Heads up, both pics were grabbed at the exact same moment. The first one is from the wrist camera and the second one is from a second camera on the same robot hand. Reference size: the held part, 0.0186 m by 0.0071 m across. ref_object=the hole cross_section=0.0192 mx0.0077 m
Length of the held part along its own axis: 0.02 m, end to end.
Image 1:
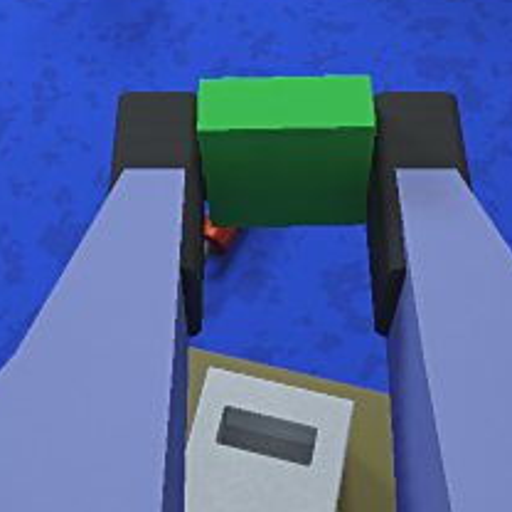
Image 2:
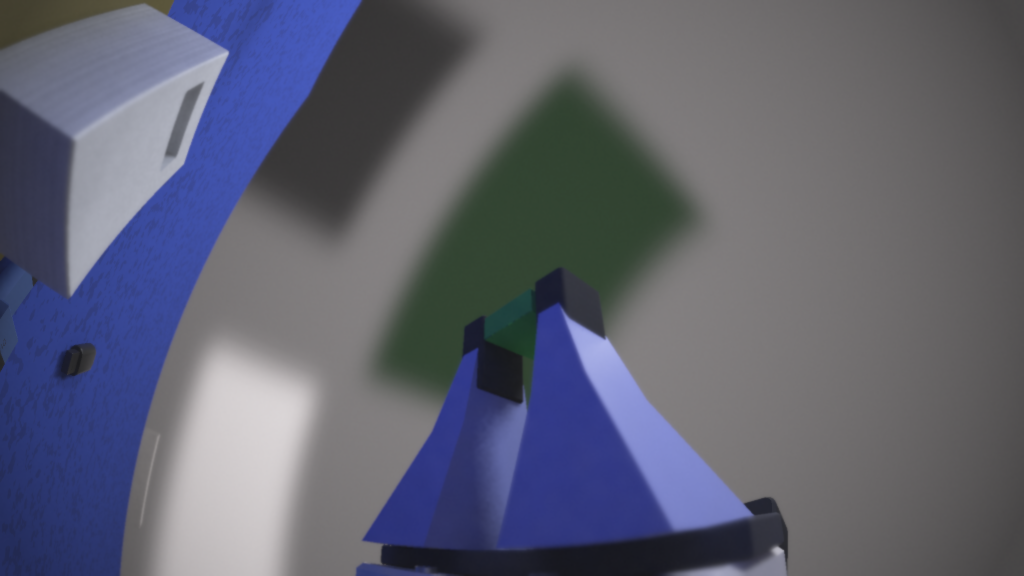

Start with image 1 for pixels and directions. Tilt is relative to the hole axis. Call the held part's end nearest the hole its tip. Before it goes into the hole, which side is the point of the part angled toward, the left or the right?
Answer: It's angled toward the right.

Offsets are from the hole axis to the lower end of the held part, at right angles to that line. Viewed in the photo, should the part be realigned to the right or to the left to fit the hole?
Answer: Left

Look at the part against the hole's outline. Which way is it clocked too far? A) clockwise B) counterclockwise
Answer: B

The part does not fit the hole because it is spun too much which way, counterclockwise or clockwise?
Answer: counterclockwise
